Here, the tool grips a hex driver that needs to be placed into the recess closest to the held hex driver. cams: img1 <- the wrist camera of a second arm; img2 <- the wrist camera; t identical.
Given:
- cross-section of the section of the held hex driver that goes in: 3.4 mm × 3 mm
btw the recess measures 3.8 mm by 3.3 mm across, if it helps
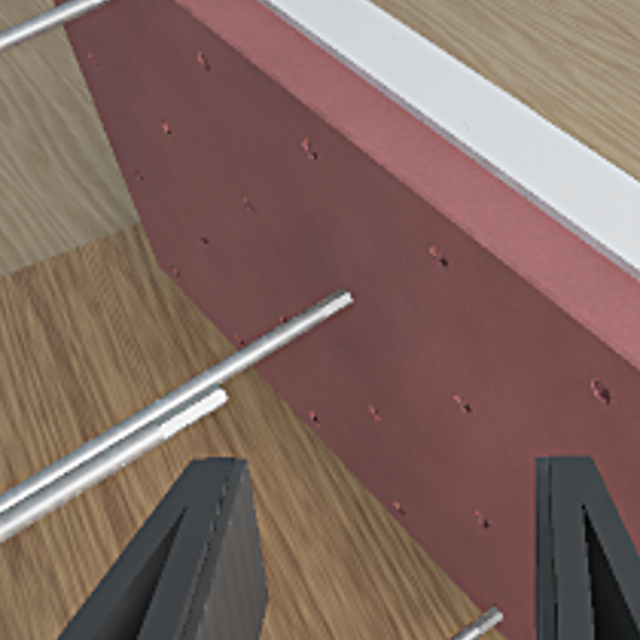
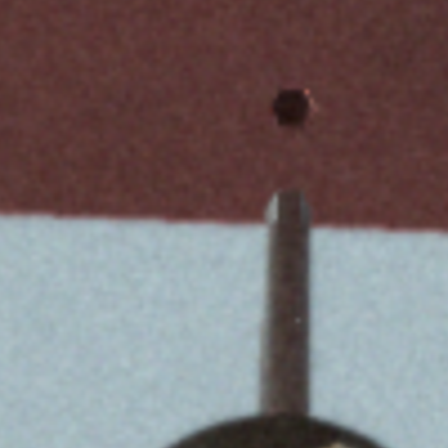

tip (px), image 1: [222, 391]
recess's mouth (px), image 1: [439, 257]
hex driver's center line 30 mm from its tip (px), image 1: [24, 513]
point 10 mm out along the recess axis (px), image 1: [385, 290]
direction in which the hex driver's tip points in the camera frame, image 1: [0.78, -0.51, 0.37]
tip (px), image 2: [289, 207]
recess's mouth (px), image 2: [292, 108]
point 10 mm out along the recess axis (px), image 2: [291, 131]
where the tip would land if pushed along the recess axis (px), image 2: [292, 108]
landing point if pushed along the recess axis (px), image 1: [439, 257]
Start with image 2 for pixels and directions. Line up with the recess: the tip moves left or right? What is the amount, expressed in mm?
0.0 mm
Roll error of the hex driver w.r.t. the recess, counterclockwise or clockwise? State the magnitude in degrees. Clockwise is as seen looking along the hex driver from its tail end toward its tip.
Can't tell exactly from this view: somewhere between 19° clockwise and 9° counterclockwise. I'd look again from closer, or from another side.
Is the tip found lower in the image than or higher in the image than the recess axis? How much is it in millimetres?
0.0 mm
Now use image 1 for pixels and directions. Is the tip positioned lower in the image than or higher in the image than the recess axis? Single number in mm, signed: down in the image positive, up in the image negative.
0.0
